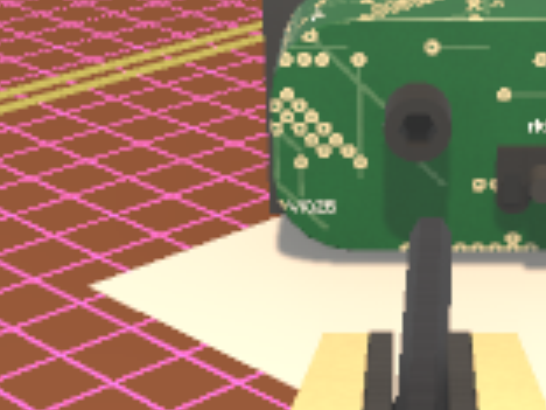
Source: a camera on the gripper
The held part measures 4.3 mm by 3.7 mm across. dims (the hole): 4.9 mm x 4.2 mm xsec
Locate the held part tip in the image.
(431, 233)

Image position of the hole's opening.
(417, 130)

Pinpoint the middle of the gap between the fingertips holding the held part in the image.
(419, 376)

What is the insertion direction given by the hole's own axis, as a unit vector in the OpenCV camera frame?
[0.00, -0.40, 0.92]

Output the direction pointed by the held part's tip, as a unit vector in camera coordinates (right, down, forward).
[0.02, -0.35, 0.94]

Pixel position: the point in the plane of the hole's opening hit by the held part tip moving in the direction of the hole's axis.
(429, 107)

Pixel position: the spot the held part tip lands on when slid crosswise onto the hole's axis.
(417, 260)

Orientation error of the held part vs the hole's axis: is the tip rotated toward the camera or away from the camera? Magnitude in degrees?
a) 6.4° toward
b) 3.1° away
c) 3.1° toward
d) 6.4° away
b

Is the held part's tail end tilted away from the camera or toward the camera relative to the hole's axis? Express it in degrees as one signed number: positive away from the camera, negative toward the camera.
-3.1

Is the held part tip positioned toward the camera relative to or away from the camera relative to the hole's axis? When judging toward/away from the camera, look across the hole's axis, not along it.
Toward

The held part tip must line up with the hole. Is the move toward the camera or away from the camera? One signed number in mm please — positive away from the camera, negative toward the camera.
2.9
